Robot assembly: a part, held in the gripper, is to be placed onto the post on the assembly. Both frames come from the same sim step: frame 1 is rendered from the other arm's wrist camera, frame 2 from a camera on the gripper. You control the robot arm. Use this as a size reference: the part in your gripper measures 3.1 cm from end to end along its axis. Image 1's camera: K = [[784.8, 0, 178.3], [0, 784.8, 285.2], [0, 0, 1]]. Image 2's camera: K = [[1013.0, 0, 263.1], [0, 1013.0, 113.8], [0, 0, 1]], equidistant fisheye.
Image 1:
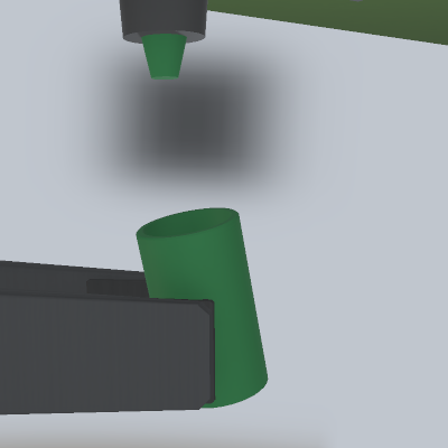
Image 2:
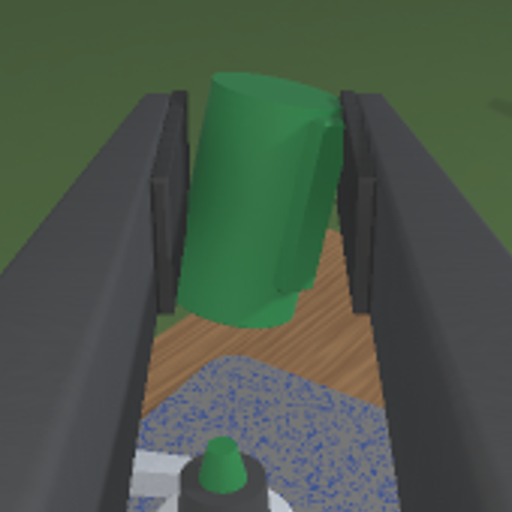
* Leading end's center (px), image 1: (186, 222)
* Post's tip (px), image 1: (164, 78)
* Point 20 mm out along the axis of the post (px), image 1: (166, 201)
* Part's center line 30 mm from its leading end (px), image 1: (218, 381)
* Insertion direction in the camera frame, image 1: [-0.01, -0.99, -0.14]
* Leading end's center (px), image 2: (231, 301)
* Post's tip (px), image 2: (222, 445)
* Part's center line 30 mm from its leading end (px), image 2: (277, 93)
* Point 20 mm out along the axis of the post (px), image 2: (219, 333)
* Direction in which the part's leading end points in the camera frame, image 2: [-0.21, 0.96, 0.21]
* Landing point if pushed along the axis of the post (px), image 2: (234, 433)
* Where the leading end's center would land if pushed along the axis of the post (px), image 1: (184, 78)
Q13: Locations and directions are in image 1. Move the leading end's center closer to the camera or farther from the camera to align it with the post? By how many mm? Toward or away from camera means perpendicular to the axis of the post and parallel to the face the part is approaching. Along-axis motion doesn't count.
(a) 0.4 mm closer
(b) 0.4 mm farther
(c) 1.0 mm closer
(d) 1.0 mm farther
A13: c
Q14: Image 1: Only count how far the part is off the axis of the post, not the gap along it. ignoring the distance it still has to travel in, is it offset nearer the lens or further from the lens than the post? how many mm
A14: further from the lens, 1.0 mm
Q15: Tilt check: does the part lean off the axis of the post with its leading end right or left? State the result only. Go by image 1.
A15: Left
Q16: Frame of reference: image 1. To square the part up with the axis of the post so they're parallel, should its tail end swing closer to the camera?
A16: Yes
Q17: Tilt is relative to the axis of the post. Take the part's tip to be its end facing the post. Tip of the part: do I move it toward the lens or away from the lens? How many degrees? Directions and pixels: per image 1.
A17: Away from the lens, 9.9°
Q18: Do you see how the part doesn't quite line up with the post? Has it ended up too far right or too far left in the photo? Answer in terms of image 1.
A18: It's ended up too far right.
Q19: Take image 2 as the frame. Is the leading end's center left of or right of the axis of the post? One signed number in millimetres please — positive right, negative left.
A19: 1.9
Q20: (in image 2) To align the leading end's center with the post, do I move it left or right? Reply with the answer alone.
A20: Left
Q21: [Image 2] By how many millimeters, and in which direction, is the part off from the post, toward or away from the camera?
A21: 2.9 mm away from the camera
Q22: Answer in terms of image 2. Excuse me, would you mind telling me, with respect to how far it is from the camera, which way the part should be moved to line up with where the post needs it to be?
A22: Nearer the camera
